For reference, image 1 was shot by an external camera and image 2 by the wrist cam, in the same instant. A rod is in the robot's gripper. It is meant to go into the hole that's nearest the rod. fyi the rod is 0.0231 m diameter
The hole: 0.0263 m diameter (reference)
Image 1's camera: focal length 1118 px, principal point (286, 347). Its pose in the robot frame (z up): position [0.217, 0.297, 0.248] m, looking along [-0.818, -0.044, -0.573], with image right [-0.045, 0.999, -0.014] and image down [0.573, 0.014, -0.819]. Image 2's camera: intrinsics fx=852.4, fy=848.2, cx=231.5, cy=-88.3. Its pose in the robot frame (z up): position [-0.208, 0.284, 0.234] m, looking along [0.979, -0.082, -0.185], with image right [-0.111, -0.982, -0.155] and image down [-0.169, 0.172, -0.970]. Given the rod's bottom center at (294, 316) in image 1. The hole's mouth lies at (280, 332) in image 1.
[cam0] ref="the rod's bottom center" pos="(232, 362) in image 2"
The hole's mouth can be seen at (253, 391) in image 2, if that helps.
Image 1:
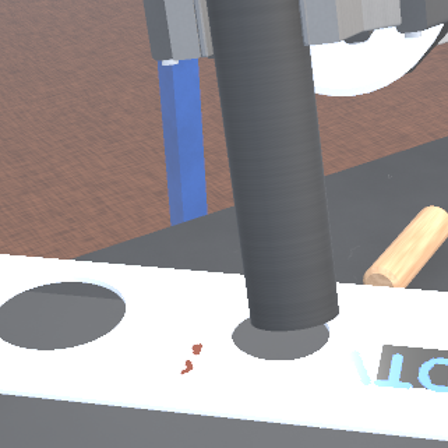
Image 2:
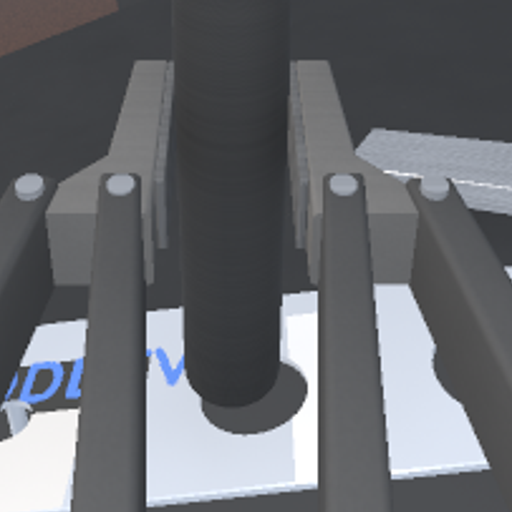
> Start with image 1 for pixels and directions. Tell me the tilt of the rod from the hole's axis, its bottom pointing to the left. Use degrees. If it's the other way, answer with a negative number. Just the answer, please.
-6

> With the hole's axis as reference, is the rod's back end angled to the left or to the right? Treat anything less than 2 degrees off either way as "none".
Left

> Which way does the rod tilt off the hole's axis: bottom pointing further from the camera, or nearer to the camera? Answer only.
Nearer

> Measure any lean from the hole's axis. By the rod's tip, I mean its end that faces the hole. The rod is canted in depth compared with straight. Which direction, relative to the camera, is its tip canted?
Toward the camera

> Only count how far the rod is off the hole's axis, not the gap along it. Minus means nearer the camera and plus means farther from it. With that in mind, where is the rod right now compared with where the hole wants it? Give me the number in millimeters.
-3.0 mm

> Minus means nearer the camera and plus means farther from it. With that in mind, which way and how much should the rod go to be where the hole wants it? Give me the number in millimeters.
+3.0 mm

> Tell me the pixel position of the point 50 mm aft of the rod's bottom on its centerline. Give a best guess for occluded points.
(270, 122)

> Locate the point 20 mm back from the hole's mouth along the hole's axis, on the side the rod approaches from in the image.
(279, 266)

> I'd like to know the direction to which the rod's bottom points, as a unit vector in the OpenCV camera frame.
[0.12, 0.94, 0.32]

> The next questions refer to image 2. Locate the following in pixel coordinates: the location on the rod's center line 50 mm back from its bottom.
(232, 208)

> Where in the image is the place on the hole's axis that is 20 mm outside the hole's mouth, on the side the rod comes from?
(241, 318)

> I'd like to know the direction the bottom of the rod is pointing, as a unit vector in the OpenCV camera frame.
[0.00, 0.90, 0.43]

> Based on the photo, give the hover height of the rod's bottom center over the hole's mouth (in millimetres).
6.8 mm

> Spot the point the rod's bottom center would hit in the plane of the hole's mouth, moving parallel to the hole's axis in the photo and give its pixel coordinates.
(236, 386)

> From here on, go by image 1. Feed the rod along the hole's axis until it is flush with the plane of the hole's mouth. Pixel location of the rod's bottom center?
(295, 338)
